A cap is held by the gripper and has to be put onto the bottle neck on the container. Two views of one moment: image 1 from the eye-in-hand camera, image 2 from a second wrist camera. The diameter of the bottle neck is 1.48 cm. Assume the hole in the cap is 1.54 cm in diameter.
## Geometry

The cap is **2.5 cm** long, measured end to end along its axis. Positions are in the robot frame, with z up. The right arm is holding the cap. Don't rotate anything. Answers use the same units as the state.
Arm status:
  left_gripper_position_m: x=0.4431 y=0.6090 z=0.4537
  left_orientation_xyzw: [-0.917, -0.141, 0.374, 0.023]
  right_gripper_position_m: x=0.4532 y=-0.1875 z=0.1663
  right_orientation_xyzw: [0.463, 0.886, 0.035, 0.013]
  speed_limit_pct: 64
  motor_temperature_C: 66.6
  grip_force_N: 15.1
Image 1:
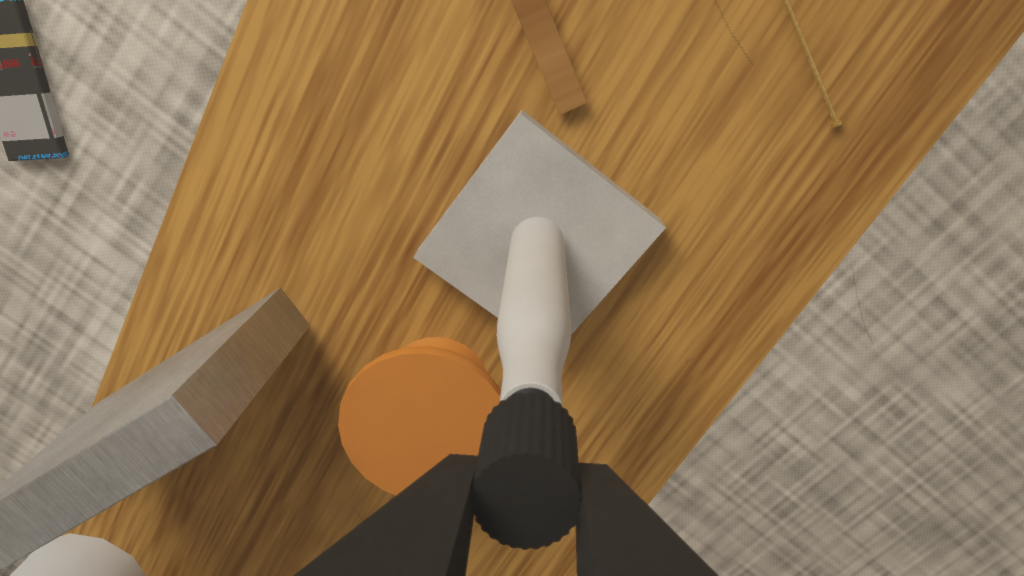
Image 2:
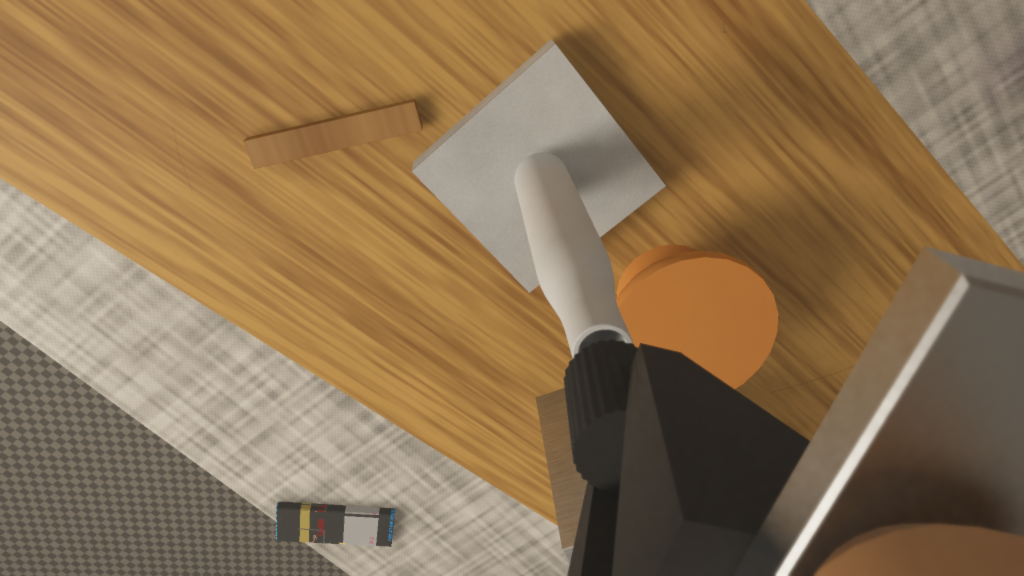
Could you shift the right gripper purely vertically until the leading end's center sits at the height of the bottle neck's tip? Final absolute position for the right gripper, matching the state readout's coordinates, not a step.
x=0.4532 y=-0.1875 z=0.1547
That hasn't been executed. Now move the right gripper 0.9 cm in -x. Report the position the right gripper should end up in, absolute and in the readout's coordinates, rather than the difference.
x=0.4442 y=-0.1875 z=0.1663
